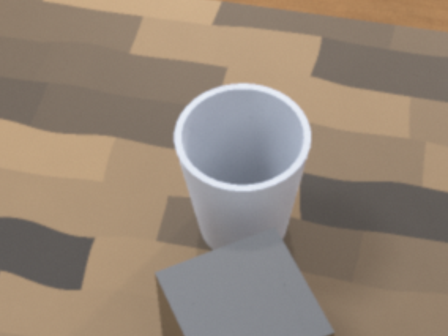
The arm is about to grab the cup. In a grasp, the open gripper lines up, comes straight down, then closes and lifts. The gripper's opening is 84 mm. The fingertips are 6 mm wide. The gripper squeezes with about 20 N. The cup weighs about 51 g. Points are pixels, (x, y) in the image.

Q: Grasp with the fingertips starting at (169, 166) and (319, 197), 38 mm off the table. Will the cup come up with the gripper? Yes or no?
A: Yes
